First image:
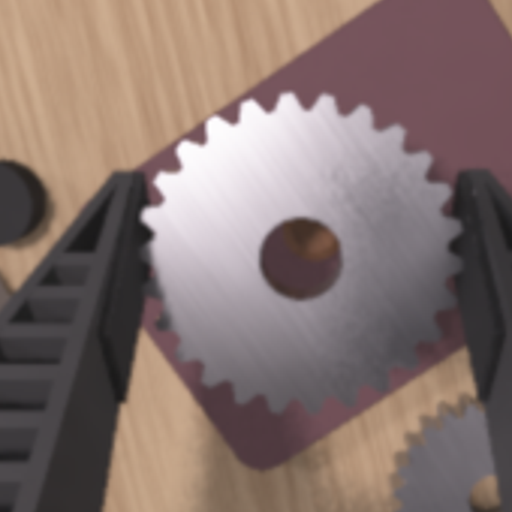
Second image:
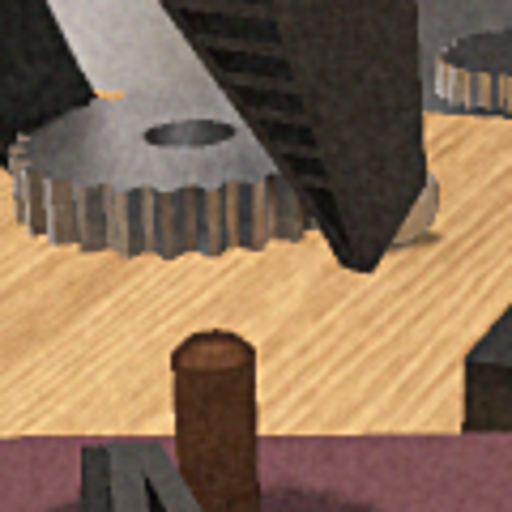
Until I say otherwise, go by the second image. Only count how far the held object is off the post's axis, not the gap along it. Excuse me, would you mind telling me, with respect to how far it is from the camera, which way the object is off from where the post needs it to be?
Too far from the camera

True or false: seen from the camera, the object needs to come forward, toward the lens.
True

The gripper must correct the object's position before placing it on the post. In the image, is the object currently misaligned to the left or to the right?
To the left

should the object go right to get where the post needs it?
yes
